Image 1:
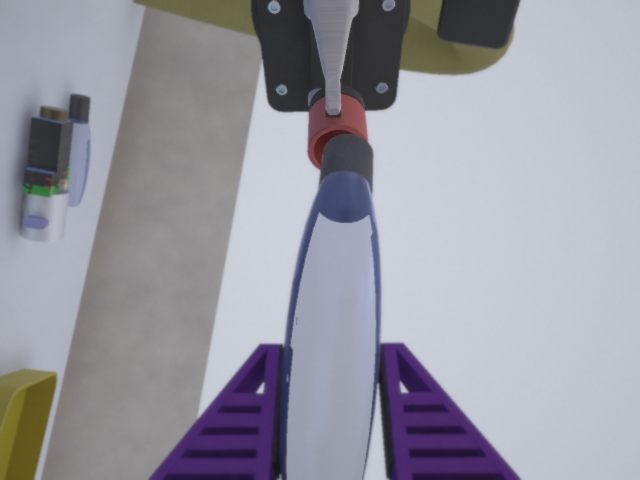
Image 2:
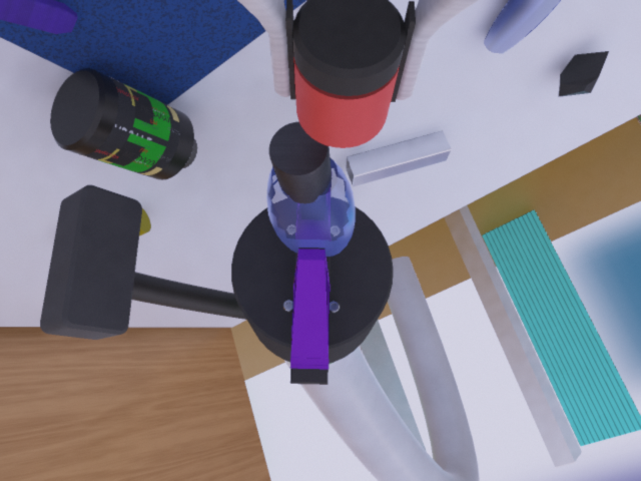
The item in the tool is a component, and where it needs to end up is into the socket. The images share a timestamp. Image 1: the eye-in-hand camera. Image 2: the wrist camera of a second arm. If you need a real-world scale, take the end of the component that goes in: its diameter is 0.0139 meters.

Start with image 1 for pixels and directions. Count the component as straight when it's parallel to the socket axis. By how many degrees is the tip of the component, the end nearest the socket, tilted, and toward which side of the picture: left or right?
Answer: 5° to the right

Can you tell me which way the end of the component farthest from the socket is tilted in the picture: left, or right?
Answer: Left

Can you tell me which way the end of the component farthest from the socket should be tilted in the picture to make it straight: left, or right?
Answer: Right

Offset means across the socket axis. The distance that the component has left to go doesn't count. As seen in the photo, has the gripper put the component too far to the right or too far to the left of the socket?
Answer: It has put it too far to the right.

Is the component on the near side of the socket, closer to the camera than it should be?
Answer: Yes

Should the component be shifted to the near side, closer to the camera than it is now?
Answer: No

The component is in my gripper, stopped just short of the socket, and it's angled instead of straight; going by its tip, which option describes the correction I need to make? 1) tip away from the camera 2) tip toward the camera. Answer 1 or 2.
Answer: 1

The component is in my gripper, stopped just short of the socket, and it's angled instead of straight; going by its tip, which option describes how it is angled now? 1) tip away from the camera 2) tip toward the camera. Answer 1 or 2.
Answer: 2
